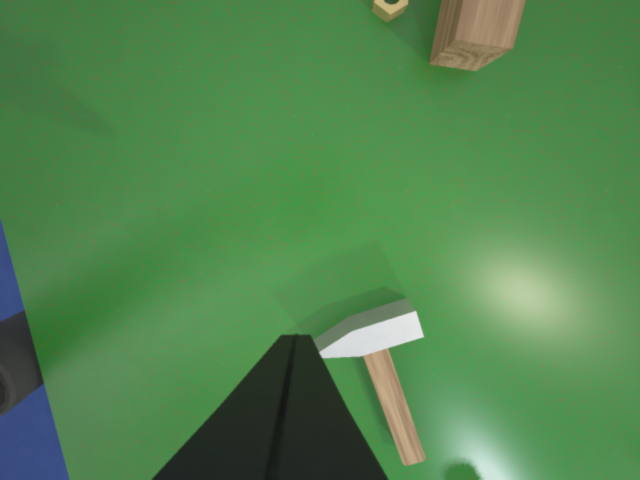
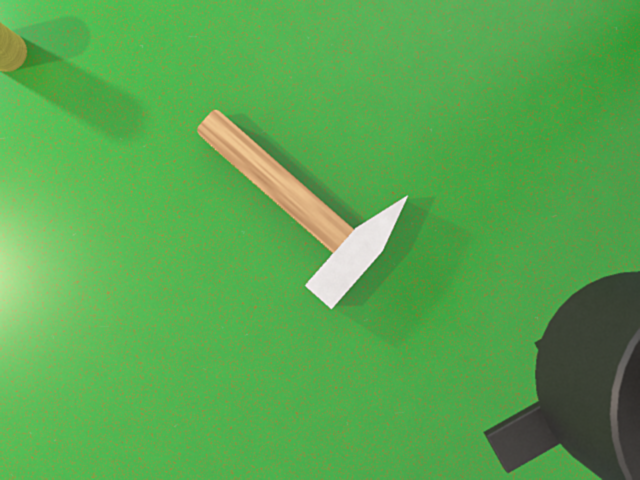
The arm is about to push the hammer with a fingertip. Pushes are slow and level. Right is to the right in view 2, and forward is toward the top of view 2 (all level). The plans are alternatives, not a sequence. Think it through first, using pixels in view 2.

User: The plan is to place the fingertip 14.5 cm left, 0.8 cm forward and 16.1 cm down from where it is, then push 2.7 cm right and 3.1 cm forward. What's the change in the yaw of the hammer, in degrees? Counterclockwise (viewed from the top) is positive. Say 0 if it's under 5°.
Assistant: Center of mass: (346, 249)
Path: (297, 304) to (329, 268)
Looking along the push, its line passes 0.1 cm left of the center of mass.
That leaves almost no lever to turn it.
Answer: 0

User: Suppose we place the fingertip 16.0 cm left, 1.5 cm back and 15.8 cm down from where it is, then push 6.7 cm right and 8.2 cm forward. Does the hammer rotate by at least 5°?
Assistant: Center of mass: (346, 249)
Path: (279, 333) to (358, 235)
The line of the push goes through the center of mass.
That leaves almost no lever to turn it.
Answer: No

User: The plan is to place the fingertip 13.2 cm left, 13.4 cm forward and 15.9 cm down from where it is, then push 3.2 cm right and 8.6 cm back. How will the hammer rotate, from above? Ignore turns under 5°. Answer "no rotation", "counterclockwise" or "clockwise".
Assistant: Center of mass: (346, 249)
Path: (312, 157) to (350, 258)
The line of the push goes through the center of mass.
The fingertip meets that side 62° from head-on, so it slides along it, and the force ends up right of the center of mass.
That turns it counterclockwise.
Answer: counterclockwise

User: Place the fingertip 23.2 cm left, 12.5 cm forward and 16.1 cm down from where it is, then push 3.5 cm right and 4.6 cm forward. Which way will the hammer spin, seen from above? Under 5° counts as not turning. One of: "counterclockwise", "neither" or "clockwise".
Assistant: Center of mass: (346, 249)
Path: (194, 167) to (235, 114)
Looking along the push, its line passes 14.5 cm left of the center of mass.
Pushing on the left turns it clockwise.
Answer: clockwise

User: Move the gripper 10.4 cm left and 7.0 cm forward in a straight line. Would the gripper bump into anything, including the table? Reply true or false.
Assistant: Path of the gripper's tip: (545, 342) to (359, 216)
Height above the table: 17.2 cm to 17.2 cm
Nothing is in the way.
Answer: false

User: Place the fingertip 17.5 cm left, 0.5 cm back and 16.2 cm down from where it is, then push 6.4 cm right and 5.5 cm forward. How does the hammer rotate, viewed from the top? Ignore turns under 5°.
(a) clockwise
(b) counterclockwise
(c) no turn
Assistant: Center of mass: (346, 249)
Path: (261, 320) to (336, 255)
Looking along the push, its line passes 0.2 cm left of the center of mass.
That leaves almost no lever to turn it.
Answer: c

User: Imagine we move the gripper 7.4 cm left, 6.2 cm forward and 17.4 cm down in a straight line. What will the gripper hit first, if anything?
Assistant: Path of the gripper's tip: (545, 342) to (378, 242)
Height above the table: 17.2 cm to -0.2 cm
After 17.5 cm, a finger hits the hammer at (382, 250).
Answer: The hammer
